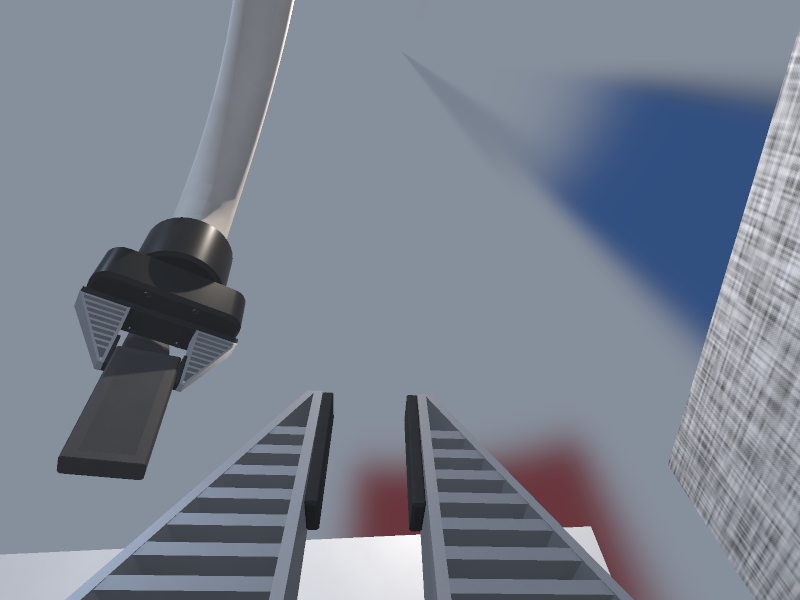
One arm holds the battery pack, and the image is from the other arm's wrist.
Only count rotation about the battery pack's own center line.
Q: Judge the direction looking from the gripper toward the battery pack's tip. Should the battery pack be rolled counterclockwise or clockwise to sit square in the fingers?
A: Counterclockwise
